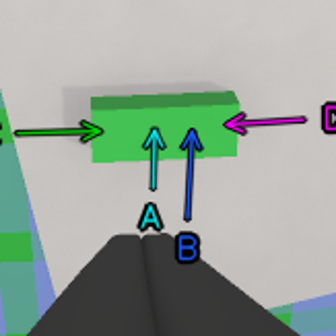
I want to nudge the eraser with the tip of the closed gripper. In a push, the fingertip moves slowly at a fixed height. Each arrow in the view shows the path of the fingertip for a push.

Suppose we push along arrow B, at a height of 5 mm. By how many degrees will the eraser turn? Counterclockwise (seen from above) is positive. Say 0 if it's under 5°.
20
